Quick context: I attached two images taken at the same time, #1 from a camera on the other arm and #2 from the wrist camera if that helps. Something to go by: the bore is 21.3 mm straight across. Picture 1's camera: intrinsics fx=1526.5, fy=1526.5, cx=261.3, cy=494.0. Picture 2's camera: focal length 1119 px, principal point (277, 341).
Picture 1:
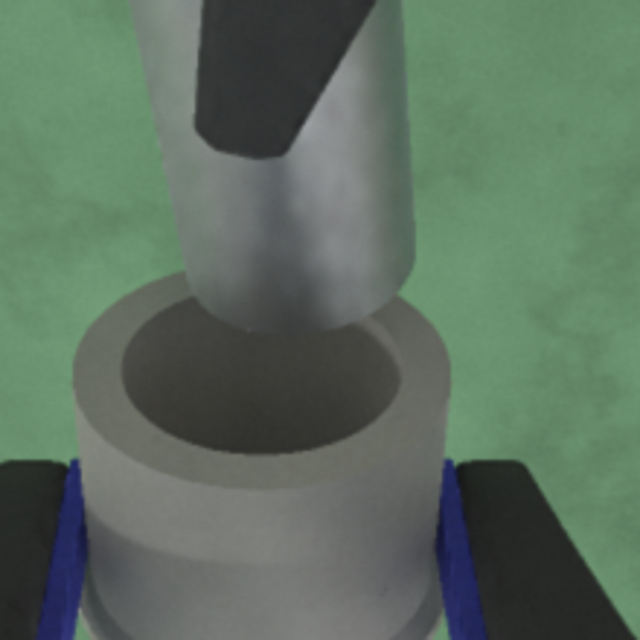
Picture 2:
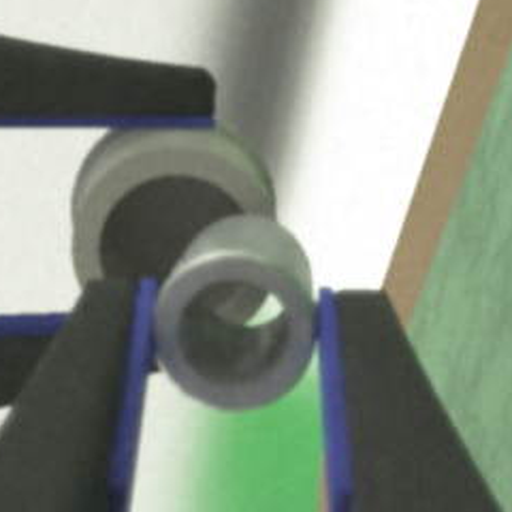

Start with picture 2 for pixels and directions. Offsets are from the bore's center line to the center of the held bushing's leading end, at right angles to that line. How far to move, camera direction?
5 mm toward the camera.
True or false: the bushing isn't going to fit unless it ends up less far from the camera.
True
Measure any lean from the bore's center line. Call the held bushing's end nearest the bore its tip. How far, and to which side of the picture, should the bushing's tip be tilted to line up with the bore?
6.2° to the left
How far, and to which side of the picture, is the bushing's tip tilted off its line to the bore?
6.2° to the right
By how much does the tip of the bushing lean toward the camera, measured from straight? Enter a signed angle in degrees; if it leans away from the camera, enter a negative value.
-8.3°
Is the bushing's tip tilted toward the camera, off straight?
No.
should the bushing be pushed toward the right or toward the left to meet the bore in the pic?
toward the left
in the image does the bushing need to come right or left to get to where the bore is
left
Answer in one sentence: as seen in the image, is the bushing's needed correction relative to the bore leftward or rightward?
Its needed correction is leftward.
